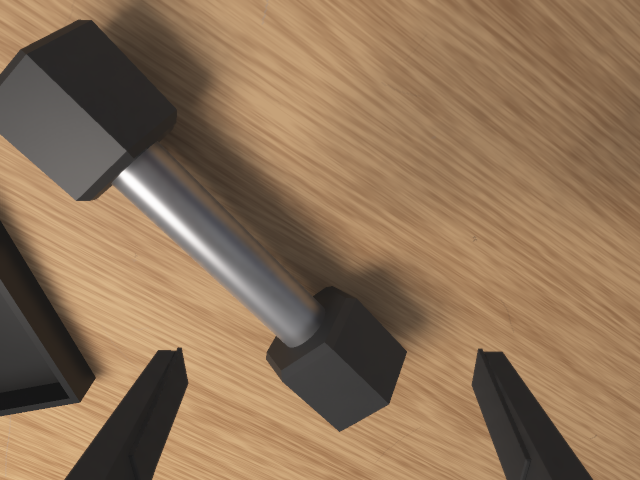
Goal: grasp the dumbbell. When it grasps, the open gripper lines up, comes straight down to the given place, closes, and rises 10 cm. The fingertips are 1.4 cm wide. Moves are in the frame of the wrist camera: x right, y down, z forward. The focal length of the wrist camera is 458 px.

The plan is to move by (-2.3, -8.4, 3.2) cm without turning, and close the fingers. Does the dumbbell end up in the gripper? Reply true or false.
false
